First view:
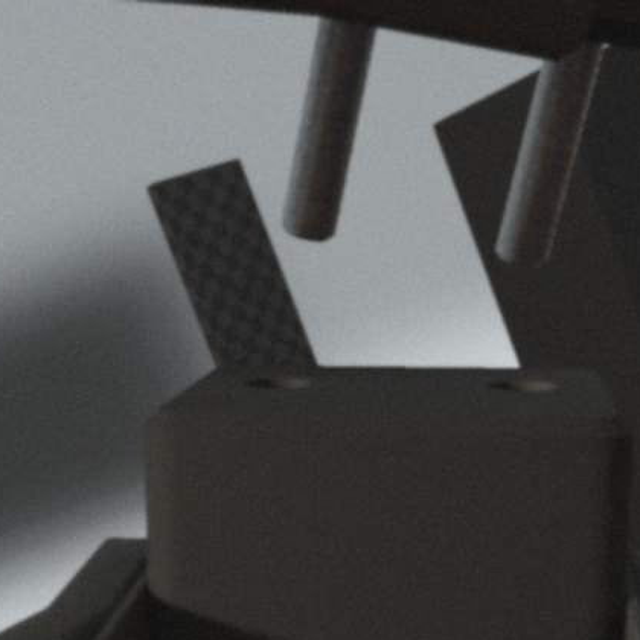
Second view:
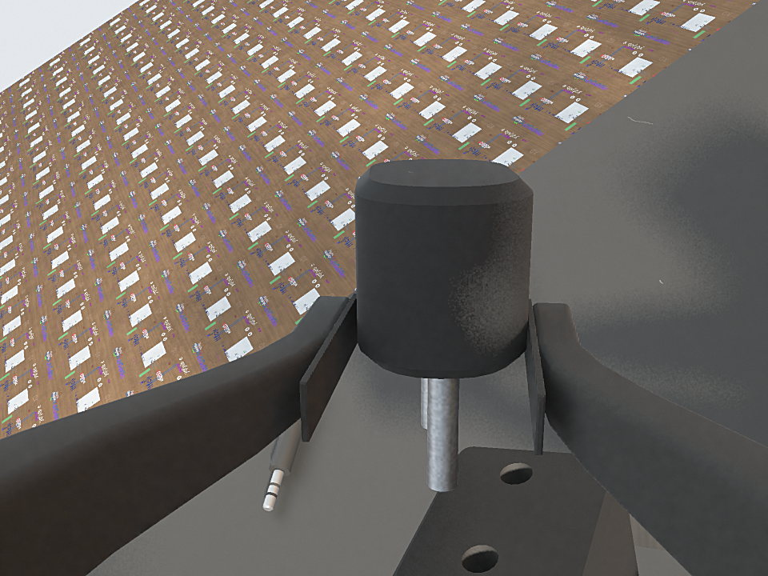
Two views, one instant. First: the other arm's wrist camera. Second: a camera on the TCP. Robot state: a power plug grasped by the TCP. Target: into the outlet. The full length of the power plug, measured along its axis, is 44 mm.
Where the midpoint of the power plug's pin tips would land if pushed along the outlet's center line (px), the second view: [451, 504]
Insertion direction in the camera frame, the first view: [0.00, 0.97, 0.24]
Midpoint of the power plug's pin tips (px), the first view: [416, 248]
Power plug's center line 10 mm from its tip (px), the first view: [444, 124]

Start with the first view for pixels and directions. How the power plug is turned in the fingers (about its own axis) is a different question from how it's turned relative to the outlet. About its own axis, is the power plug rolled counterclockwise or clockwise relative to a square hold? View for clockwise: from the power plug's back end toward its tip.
Counterclockwise
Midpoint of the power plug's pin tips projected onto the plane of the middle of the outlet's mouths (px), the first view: [415, 370]

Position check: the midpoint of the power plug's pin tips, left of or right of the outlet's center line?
Right
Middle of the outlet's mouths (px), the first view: [398, 384]
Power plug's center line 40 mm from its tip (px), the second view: [440, 198]

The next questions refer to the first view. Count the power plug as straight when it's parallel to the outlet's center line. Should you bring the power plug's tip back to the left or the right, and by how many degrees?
The right, 12.1°

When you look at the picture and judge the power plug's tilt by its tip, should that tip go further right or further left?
The tip should go further right.

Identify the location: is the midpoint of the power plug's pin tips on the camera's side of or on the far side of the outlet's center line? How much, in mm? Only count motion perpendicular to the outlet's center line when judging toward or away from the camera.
Far side, 8.3 mm

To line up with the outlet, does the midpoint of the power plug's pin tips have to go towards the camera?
Yes

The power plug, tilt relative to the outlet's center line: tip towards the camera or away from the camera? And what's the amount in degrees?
Away, 9.9°

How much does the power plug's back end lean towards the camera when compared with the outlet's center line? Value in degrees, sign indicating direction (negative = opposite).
9.9

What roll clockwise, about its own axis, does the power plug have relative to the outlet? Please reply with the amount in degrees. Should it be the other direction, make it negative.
-26.0
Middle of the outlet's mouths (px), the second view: [499, 513]
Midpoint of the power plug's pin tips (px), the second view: [437, 454]
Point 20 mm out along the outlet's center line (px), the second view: [473, 406]

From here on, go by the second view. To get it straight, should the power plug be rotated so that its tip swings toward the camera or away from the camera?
Away from the camera

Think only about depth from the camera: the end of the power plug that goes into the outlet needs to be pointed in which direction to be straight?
Away from the camera

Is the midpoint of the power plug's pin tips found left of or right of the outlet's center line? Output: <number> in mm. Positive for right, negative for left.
-6.9
